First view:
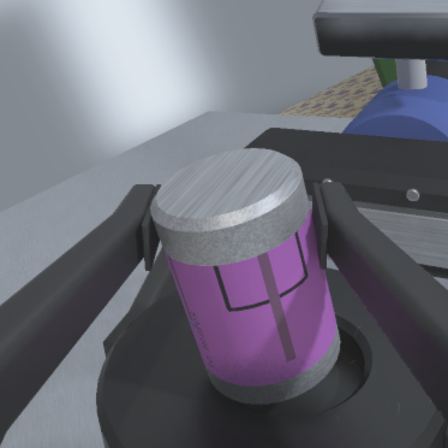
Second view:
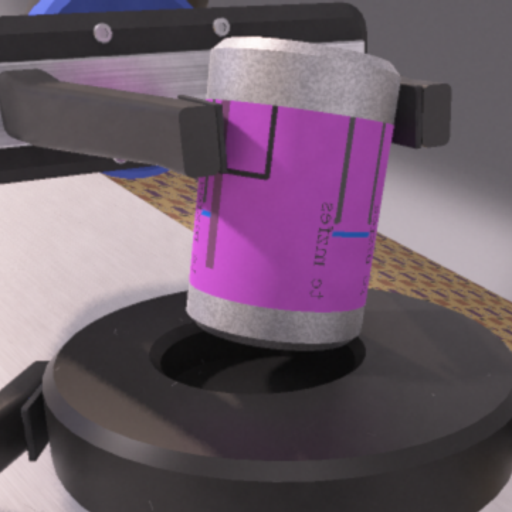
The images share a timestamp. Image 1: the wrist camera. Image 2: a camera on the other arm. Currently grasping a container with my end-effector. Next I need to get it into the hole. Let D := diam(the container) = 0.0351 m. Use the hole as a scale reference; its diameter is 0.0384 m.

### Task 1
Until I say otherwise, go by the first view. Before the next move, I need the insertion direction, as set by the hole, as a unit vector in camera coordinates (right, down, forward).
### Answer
[0.08, 0.92, 0.38]
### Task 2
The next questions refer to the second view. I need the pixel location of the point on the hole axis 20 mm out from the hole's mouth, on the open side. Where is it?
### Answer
(257, 249)
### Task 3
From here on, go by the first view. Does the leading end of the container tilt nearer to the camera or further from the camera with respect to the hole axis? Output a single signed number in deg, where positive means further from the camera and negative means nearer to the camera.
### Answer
2.6
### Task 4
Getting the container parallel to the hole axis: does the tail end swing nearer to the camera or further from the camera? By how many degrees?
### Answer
2.6 degrees further
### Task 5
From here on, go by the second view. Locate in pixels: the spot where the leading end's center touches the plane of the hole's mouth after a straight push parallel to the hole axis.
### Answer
(273, 339)
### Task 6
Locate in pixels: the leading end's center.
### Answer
(273, 327)
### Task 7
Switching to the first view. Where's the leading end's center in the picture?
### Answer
(274, 355)
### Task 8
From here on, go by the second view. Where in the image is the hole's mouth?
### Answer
(258, 347)
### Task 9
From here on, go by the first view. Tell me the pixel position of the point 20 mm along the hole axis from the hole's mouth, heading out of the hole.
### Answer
(286, 291)
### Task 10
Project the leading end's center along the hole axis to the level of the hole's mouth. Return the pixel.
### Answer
(275, 363)
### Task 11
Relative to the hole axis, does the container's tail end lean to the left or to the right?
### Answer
Left
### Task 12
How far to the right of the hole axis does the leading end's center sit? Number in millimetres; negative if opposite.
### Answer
-4.4
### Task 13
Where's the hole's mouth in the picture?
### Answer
(291, 355)
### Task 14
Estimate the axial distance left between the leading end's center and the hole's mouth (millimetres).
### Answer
2.7
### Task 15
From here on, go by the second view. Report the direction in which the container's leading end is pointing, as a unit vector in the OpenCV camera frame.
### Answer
[-0.13, 0.96, 0.26]
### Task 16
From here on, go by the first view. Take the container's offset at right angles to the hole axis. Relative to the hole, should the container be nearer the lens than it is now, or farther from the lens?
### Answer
Farther
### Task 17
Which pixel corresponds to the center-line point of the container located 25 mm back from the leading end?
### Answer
(251, 277)
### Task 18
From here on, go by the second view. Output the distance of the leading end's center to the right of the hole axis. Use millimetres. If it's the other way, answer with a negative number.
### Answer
3.0
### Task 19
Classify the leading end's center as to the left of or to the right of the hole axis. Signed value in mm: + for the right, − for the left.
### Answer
3.0
